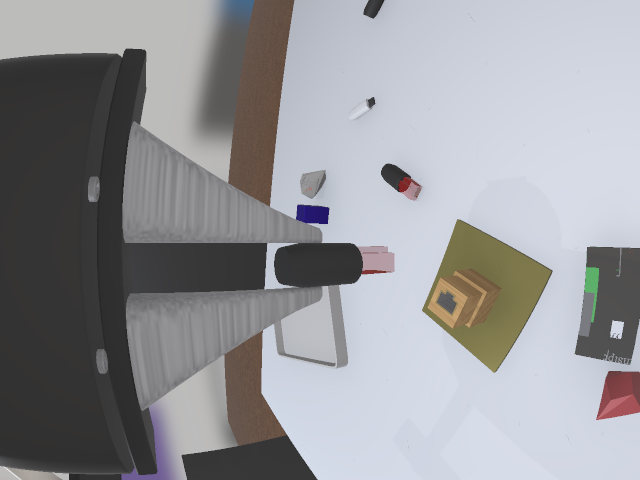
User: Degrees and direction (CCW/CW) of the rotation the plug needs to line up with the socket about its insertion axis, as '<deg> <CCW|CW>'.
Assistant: 24.9 CW
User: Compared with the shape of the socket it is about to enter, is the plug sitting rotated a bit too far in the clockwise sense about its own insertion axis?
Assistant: No
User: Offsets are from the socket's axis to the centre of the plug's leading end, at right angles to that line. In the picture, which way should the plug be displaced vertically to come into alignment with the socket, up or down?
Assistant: Down
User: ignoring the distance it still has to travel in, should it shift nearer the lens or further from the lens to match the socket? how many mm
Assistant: further from the lens, 20 mm
